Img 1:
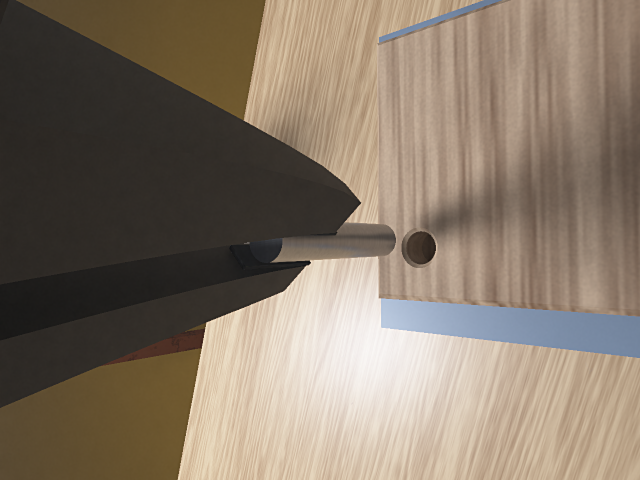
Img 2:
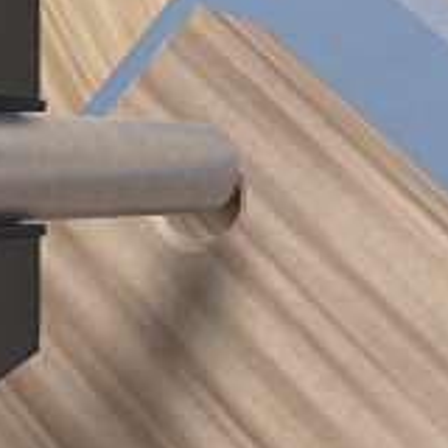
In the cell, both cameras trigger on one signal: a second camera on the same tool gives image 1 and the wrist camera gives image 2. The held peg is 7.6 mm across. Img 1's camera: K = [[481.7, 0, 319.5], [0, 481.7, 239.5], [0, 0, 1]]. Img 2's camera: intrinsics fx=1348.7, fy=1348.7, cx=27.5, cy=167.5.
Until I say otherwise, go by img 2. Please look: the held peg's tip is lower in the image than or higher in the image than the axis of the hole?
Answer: Higher
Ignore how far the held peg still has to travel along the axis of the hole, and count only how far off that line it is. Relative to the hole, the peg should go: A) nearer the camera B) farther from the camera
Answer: B
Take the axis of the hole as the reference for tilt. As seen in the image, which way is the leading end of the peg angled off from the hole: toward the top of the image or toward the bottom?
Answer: top
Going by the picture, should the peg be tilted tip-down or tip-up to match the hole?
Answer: tip-down
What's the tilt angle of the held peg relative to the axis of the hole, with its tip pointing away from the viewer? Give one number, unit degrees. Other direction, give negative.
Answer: -4
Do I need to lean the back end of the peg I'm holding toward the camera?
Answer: Yes.
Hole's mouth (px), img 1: x=418, y=247
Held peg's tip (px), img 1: x=381, y=240
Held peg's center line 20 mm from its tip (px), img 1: x=332, y=240
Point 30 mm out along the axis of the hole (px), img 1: x=341, y=246
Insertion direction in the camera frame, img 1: [0.65, 0.02, 0.76]
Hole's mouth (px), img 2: x=195, y=198
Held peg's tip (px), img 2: x=198, y=167
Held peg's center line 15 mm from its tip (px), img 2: x=100, y=167
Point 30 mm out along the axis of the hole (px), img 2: x=18, y=186
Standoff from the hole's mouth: 9.1 mm
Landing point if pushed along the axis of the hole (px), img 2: x=242, y=172
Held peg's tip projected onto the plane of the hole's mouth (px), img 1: x=401, y=240
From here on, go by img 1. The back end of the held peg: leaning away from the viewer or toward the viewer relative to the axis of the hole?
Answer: Toward
